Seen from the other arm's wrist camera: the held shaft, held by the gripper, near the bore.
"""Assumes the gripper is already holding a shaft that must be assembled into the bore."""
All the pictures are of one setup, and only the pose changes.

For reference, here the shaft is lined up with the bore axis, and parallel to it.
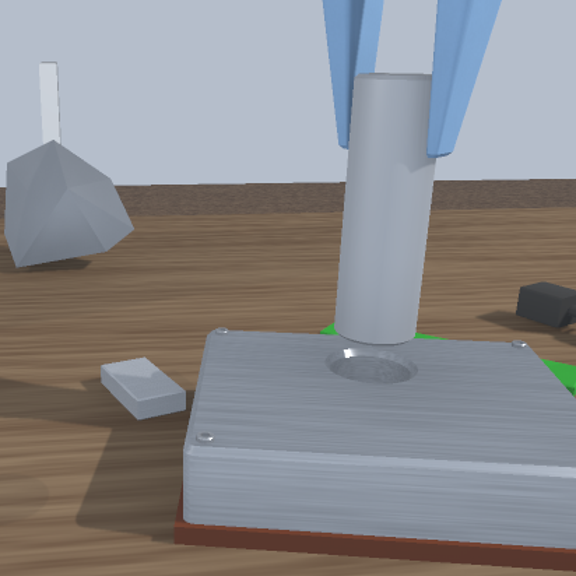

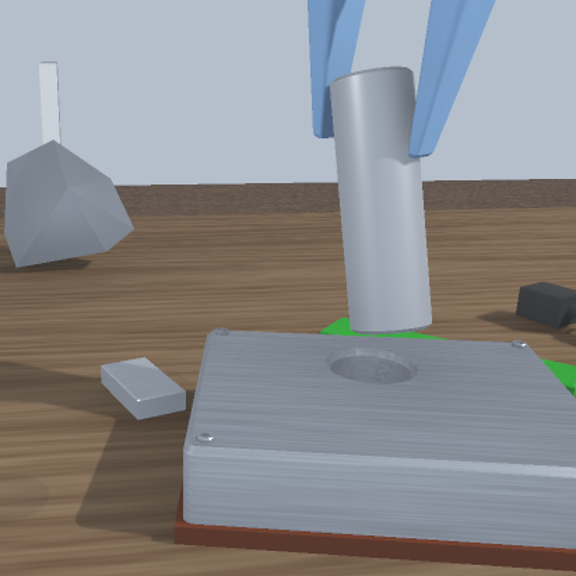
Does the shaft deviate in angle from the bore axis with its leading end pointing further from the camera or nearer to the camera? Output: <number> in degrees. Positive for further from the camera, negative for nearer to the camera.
-11
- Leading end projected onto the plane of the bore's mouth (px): [386, 365]
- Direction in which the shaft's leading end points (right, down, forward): [0.11, 0.99, 0.11]

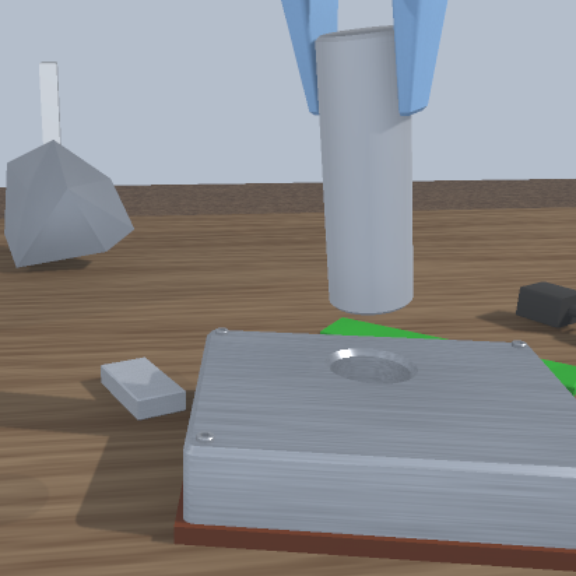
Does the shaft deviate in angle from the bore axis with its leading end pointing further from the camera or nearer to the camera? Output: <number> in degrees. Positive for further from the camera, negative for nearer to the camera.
6
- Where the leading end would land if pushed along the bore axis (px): [364, 368]
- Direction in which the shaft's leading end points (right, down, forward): [0.13, 0.91, 0.40]

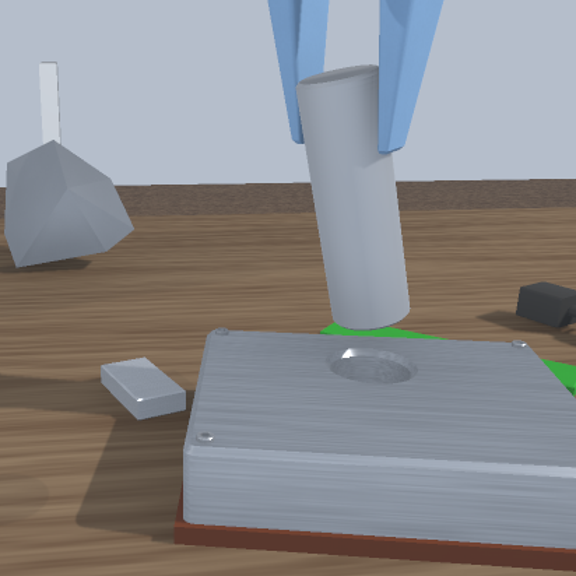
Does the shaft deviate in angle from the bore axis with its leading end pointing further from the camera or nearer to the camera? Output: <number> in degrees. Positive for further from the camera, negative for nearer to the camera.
7
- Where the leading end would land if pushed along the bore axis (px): [367, 351]
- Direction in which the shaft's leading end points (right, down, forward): [0.22, 0.89, 0.39]

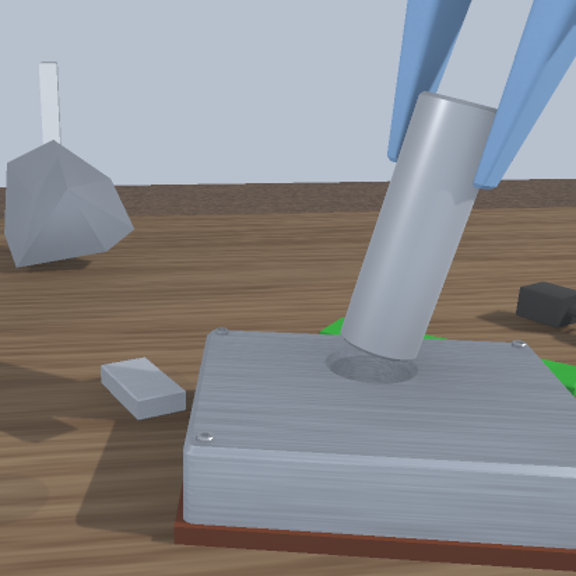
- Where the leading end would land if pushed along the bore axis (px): [375, 362]
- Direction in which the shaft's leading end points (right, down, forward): [-0.24, 0.91, 0.33]

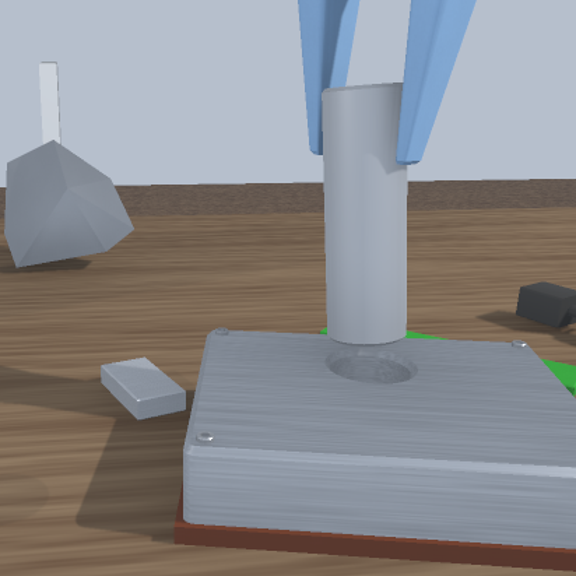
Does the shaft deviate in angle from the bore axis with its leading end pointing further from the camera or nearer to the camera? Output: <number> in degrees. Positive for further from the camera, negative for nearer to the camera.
-3
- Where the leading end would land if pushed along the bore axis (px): [364, 358]
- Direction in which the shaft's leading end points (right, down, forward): [0.07, 0.96, 0.26]

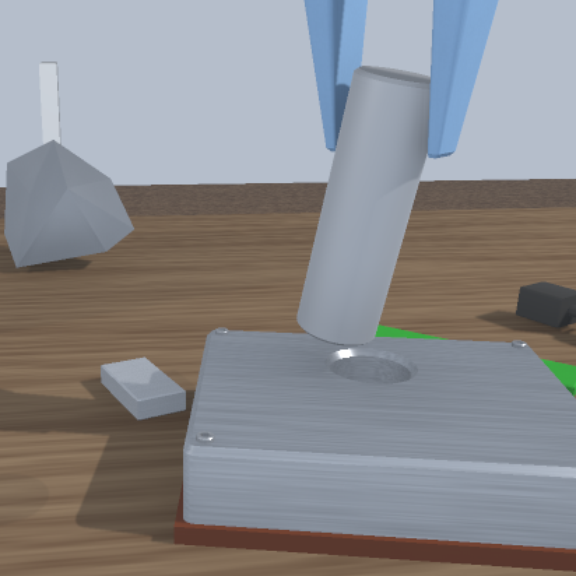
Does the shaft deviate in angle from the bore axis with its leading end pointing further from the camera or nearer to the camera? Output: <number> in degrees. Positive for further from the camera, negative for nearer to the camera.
5
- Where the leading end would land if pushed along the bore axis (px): [332, 364]
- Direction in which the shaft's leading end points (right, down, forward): [-0.14, 0.88, 0.45]

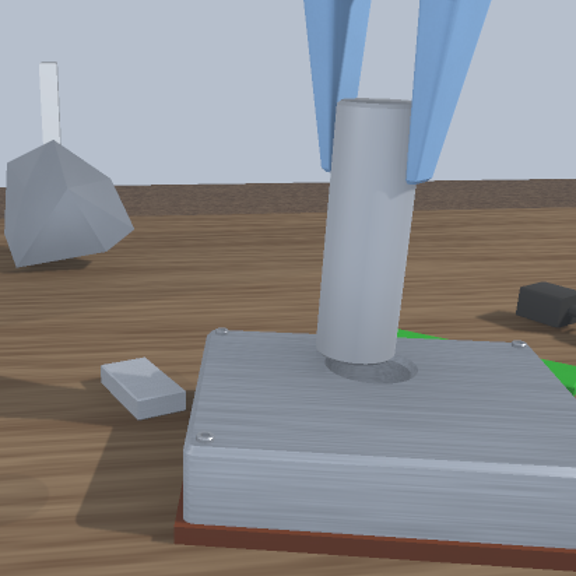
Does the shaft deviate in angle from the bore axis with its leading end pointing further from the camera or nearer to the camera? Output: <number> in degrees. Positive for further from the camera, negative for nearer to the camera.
0
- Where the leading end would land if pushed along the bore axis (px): [353, 361]
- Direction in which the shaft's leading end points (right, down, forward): [-0.02, 0.94, 0.35]
